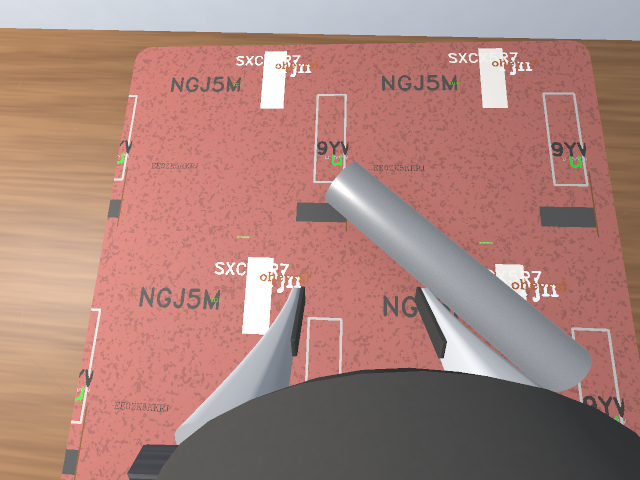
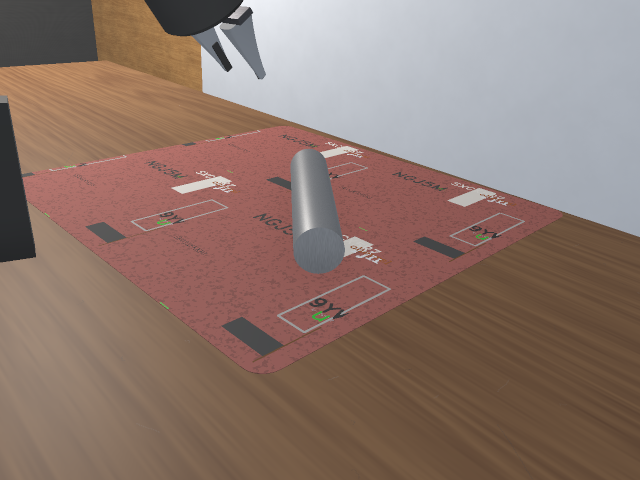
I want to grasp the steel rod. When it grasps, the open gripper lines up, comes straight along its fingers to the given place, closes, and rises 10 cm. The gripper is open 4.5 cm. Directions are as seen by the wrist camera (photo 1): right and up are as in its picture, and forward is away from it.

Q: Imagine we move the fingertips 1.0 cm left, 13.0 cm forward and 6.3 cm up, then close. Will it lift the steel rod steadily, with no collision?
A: No
